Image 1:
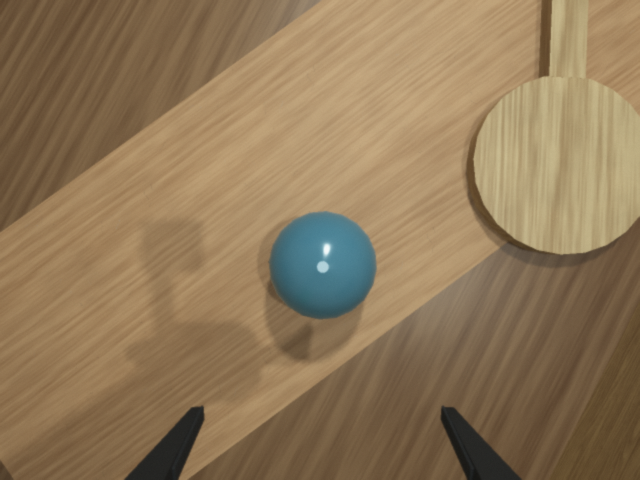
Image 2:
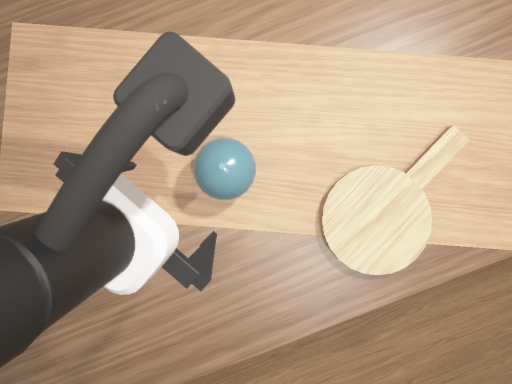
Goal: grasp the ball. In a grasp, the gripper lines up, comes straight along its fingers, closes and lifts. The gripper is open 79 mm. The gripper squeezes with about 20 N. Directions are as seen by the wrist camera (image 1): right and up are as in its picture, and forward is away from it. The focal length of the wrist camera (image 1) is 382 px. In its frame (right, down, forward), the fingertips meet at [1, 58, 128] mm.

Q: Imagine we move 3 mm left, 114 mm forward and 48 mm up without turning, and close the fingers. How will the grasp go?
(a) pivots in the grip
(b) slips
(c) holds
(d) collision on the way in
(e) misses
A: c
